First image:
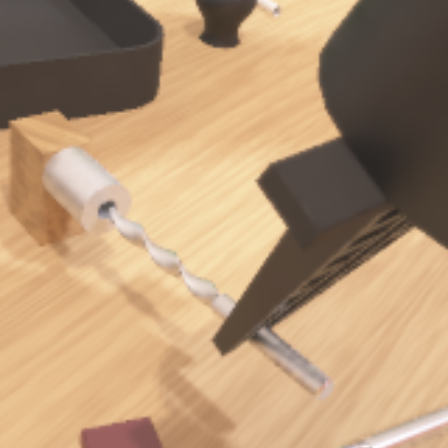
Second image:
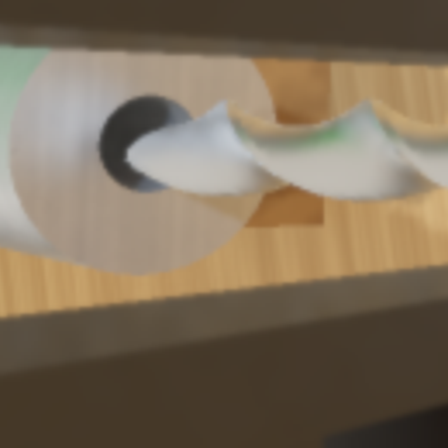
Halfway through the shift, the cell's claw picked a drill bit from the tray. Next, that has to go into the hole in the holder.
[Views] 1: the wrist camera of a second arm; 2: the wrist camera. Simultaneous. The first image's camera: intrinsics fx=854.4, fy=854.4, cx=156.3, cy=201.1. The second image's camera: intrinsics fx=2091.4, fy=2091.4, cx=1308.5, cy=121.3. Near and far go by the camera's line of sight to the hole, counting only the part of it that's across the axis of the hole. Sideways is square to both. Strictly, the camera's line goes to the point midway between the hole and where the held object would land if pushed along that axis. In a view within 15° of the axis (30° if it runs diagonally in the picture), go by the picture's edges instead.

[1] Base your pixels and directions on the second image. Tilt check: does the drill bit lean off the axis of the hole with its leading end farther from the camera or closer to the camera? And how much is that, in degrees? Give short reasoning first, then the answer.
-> If it were straight, the drill bit would be seen about 28° from end-on
It's seen about 28° from end-on
Its tail end leans 28 - 28 = 0°
Final answer: 0°
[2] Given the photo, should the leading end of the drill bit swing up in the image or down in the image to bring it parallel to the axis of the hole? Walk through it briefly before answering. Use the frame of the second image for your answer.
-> Leading end at (173, 147)
20 mm back along its center line: (348, 149)
If it were straight, that would be at (347, 174)
The difference has a component of 24.7 px up in the image
At about 16.59 px/mm, that's 24.7 / 16.59 = 1.5 mm
Its tail end leans asin(1.5 / 20) = 4° that way, so its leading end points down in the image
Final answer: Up
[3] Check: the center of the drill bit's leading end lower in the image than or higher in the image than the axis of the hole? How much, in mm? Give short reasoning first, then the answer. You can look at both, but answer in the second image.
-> Leading end at (173, 147), hole at (149, 143)
Gap along the axis ≈ 3.2 mm
Pushed straight in, it lands at (148, 143)
Its miss has a component of 0.5 px up in the image
Scale that way ≈ 15.06 px/mm
Offset = 0.5 / 15.06 = 0.0 mm
Final answer: 0.0 mm
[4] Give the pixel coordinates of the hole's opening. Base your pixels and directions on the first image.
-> (106, 209)
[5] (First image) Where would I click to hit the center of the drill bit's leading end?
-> (112, 215)
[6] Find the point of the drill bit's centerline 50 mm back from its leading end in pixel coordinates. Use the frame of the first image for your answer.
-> (226, 308)
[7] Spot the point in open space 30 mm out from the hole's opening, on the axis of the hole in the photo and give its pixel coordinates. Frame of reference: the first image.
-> (163, 264)
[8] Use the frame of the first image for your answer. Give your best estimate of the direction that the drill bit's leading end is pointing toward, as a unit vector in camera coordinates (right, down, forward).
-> [-0.63, -0.48, 0.61]
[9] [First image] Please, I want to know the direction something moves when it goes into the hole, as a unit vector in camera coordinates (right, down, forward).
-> [-0.57, -0.50, 0.65]
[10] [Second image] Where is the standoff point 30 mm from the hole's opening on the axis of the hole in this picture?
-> (414, 185)
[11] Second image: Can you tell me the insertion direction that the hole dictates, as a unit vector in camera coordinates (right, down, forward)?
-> [-0.83, -0.08, 0.56]
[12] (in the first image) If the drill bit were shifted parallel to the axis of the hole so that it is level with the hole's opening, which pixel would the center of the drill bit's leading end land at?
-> (107, 209)
